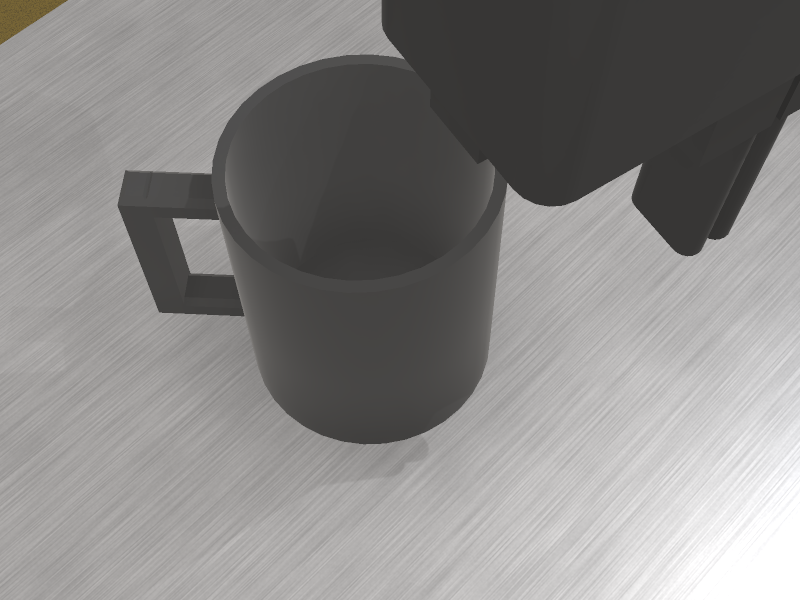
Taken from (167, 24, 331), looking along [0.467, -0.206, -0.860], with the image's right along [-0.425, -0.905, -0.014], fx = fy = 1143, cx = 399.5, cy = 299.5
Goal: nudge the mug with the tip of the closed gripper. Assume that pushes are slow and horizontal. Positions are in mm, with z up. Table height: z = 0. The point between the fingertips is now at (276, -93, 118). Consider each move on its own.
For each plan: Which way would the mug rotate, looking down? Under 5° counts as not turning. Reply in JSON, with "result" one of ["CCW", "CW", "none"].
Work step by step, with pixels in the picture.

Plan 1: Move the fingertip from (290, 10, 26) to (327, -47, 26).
Center of mass: (347, 271)
Path: (277, 496) to (401, 318)
Looking along the push, its line passes 18 mm right of the center of mass.
Pushing on the right turns it counterclockwise.
Answer: {"result": "CCW"}

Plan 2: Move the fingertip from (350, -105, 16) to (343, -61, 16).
Center of mass: (347, 271)
Path: (529, 212) to (419, 276)
Looking along the push, its line passes 2 mm left of the center of mass.
That leaves almost no lever to turn it.
Answer: {"result": "none"}

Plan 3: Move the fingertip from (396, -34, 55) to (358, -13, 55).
Center of mass: (347, 271)
Path: (268, 113) to (251, 228)
Looking along the push, its line passes 28 mm right of the center of mass.
Pushing on the right turns it counterclockwise.
Answer: {"result": "CCW"}

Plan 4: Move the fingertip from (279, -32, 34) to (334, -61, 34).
Center of mass: (347, 271)
Path: (425, 457) to (434, 268)
Looking along the push, its line passes 26 mm right of the center of mass.
Pushing on the right turns it counterclockwise.
Answer: {"result": "CCW"}

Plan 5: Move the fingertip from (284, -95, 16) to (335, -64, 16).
Center of mass: (347, 271)
Path: (604, 385) to (439, 293)
Looking along the push, its line passes 21 mm right of the center of mass.
Pushing on the right turns it counterclockwise.
Answer: {"result": "CCW"}

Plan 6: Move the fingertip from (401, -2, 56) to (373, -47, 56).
Center of mass: (347, 271)
Path: (166, 135) to (336, 149)
Looking along the push, its line passes 33 mm left of the center of mass.
Pushing on the left turns it clockwise.
Answer: {"result": "CW"}
